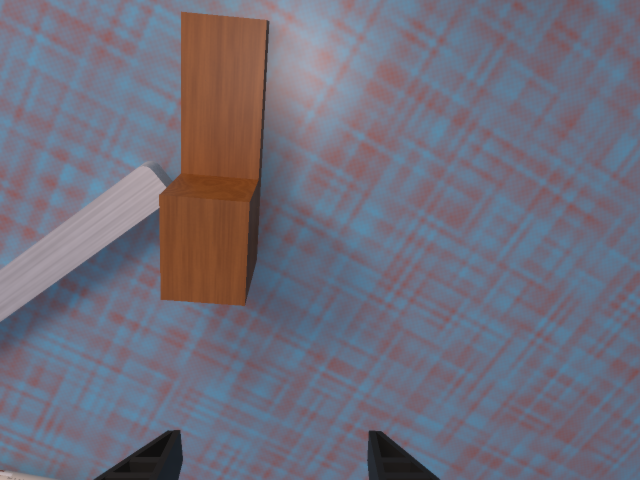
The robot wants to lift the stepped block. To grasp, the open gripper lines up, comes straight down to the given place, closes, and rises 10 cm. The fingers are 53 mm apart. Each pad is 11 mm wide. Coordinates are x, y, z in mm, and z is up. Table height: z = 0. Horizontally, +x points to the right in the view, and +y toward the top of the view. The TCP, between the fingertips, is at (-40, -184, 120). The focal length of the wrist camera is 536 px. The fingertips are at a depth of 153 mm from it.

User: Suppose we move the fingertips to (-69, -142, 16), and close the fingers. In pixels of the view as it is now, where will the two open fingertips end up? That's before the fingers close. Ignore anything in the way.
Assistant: (161, 200) and (282, 201)

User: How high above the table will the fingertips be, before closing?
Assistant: 16 mm

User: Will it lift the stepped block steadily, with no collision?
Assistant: Yes.

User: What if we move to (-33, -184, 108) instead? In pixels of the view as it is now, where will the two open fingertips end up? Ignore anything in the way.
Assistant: (212, 416) and (385, 417)
